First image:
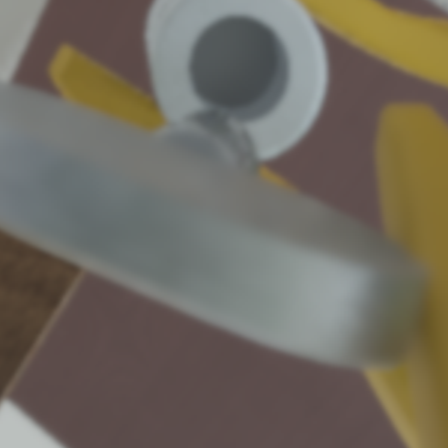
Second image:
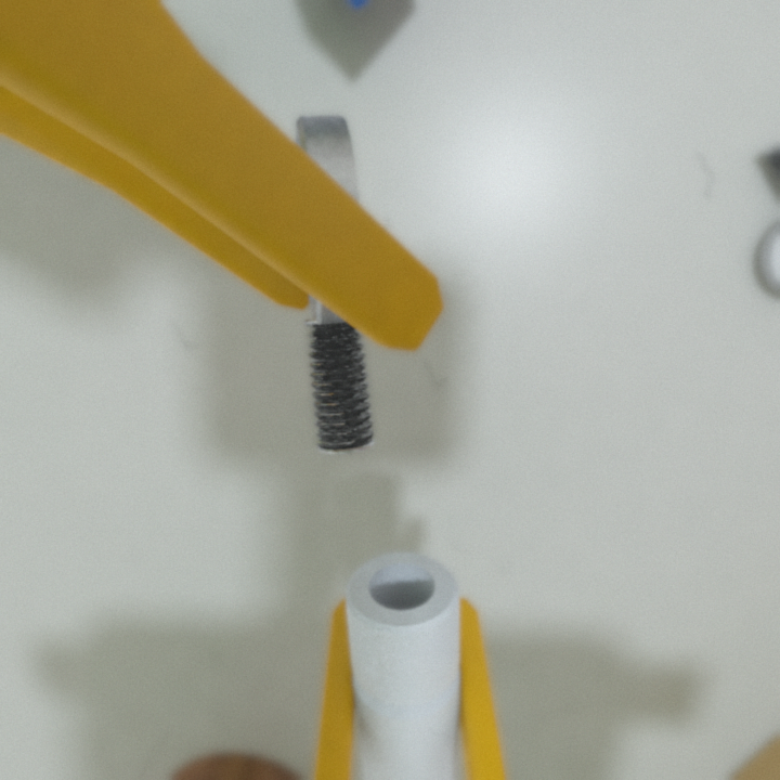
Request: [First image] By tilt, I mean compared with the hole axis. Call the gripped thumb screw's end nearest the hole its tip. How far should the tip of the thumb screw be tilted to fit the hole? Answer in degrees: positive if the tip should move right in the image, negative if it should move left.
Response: -9°
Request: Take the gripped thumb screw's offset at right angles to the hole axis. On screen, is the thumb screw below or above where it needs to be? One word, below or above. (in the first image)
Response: below
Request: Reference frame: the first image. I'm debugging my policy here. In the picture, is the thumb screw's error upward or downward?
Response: Downward
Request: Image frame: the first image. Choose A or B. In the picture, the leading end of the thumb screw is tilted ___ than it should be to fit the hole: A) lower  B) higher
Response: A
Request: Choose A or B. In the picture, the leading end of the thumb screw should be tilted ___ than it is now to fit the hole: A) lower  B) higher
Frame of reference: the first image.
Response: B
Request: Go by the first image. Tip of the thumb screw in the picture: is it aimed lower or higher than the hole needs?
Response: lower
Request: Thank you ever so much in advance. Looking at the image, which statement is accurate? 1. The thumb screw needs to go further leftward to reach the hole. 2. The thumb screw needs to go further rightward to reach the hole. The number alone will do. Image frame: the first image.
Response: 2
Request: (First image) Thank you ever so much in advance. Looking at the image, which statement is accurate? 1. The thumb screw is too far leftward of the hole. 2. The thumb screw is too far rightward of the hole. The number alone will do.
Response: 1
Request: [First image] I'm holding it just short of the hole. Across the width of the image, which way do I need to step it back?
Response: To the right.
